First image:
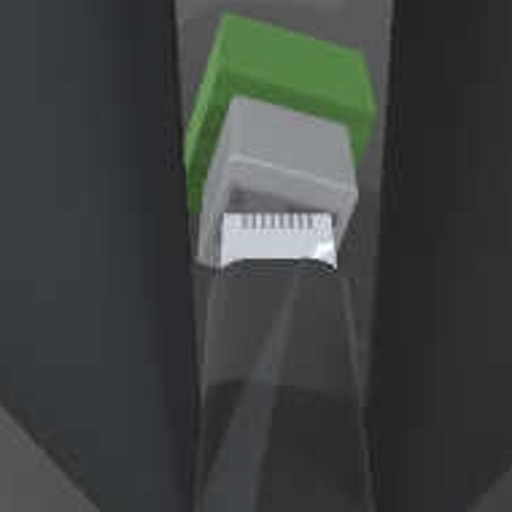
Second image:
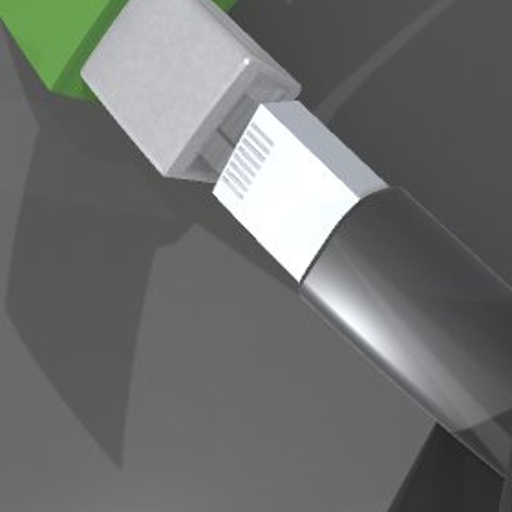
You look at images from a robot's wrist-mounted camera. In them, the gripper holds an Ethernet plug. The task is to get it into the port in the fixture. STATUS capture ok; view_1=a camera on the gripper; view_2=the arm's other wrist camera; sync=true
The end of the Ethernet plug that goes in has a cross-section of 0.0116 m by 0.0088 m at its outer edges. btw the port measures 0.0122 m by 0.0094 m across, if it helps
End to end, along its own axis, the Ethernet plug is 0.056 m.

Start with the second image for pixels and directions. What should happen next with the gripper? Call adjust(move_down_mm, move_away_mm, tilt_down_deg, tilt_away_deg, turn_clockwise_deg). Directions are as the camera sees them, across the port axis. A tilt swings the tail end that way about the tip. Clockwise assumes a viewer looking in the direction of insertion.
adjust(0.0, 0.0, 0, 0, 17)
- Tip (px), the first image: (277, 239)
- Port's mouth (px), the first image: (276, 228)
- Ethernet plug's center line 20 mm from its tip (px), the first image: (279, 335)
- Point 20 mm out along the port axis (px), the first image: (279, 319)
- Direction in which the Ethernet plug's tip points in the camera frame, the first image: [0.01, -0.62, 0.79]
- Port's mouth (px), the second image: (237, 128)
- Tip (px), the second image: (252, 144)
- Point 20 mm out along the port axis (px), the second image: (361, 250)
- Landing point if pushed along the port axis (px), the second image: (237, 128)
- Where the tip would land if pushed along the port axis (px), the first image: (276, 228)
